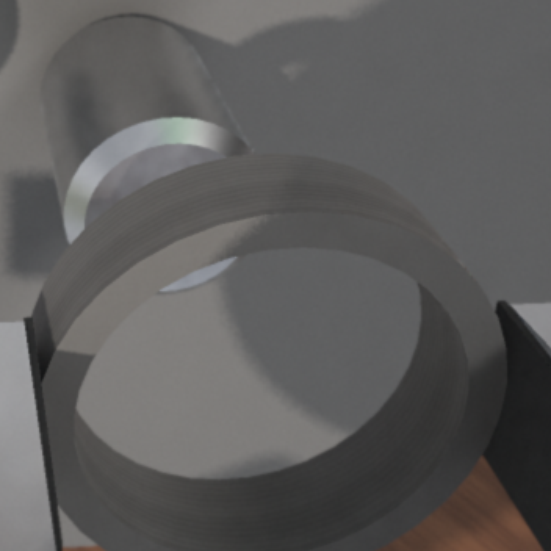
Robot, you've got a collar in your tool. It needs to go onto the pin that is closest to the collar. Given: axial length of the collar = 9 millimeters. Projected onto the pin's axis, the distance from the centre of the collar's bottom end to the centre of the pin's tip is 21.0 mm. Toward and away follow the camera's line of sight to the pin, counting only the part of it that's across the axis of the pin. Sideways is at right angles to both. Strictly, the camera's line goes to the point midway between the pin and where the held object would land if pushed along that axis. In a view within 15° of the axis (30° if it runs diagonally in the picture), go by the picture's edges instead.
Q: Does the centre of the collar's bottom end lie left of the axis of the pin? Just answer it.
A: No

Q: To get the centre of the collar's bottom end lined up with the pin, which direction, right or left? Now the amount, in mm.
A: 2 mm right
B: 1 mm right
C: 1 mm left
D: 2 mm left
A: D
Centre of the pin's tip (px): (170, 219)
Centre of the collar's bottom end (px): (241, 342)
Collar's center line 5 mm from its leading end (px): (257, 380)
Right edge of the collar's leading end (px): (451, 267)
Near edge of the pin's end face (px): (142, 150)
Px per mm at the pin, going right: 9.4
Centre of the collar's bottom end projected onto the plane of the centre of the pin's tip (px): (190, 216)
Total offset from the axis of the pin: 2 mm
